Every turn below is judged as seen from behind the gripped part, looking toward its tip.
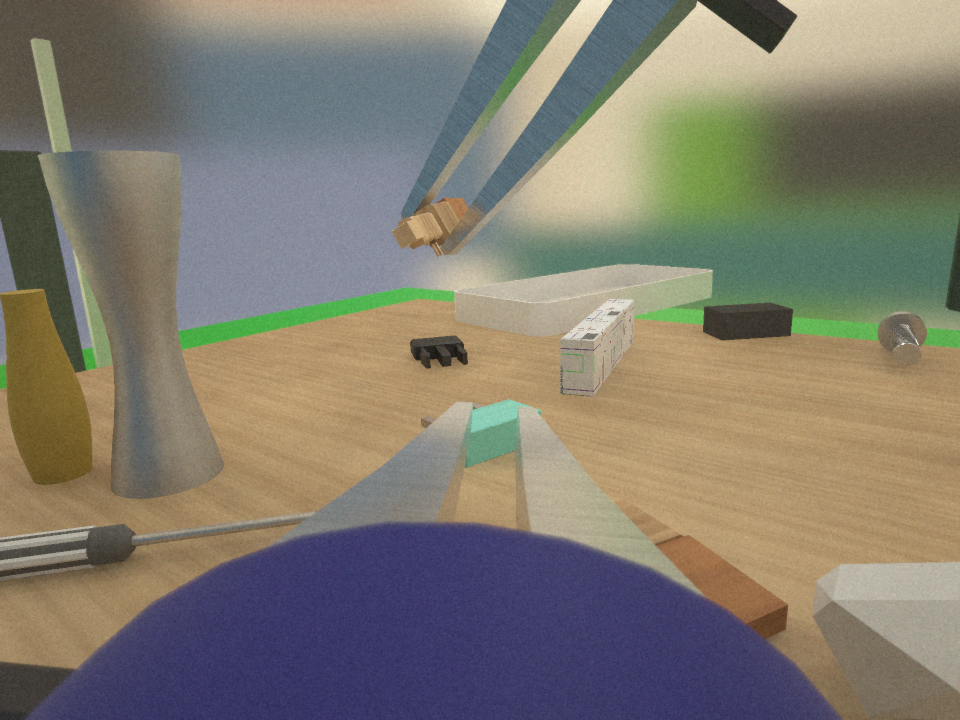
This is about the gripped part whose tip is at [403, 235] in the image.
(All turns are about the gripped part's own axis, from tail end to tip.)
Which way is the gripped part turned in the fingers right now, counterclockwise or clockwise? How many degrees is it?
counterclockwise, 24°
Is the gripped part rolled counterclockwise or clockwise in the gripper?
counterclockwise
